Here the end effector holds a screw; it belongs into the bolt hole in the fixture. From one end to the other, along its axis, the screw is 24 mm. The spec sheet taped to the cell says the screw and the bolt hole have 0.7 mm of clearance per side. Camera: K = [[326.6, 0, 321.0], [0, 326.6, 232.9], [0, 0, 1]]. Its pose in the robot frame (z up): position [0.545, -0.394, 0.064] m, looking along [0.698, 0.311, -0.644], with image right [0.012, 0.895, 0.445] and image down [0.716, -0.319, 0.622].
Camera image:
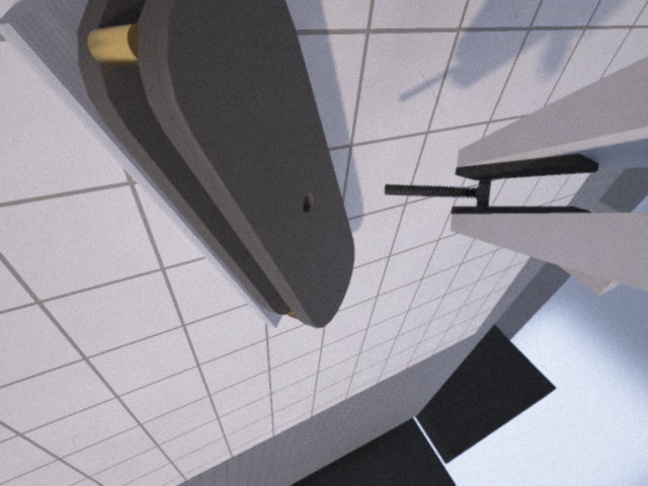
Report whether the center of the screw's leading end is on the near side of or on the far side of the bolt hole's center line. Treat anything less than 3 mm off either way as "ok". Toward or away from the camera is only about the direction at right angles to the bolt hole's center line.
far side
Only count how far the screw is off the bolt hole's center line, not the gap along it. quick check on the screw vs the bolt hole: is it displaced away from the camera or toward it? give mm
away from the camera, 8 mm
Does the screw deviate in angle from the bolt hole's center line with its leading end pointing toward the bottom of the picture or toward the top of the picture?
down
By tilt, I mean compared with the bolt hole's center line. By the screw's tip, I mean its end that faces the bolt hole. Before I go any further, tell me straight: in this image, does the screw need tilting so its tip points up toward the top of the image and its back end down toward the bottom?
Yes
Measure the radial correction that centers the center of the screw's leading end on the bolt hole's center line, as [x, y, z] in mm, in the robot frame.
[0.3, -8.4, 6.3]
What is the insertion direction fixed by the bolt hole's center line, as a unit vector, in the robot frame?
[0.15, -0.59, -0.79]
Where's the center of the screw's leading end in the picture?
(385, 189)
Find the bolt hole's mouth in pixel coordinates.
(308, 203)
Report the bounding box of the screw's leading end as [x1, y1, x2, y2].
[383, 183, 387, 195]
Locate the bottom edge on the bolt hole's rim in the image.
(307, 212)
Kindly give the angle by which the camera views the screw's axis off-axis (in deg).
74°
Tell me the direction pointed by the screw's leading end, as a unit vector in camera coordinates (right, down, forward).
[-0.89, -0.10, 0.45]
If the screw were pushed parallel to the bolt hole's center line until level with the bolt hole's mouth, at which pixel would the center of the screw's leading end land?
(326, 181)
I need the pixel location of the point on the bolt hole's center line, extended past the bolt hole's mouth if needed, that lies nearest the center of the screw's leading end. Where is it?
(370, 215)
